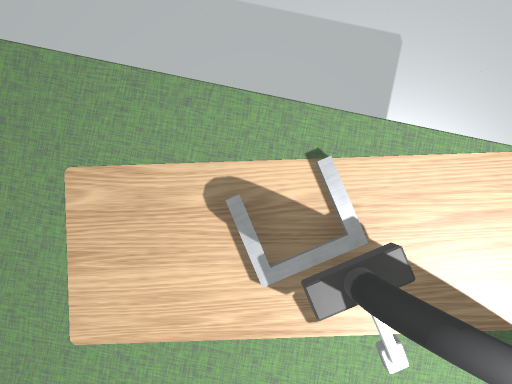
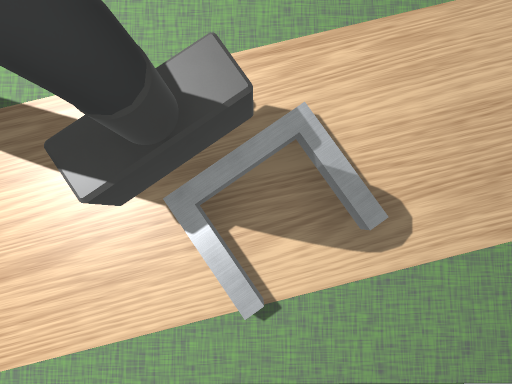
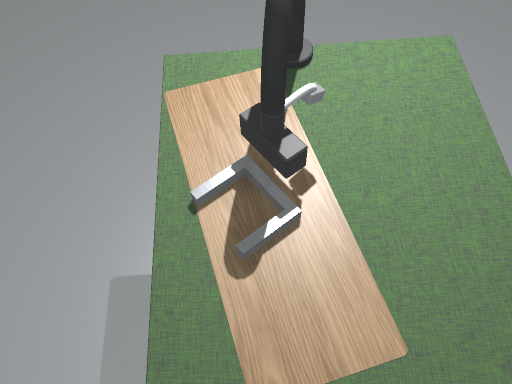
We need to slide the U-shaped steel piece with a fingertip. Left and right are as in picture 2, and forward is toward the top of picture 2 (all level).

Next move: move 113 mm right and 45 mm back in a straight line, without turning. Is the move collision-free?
No.
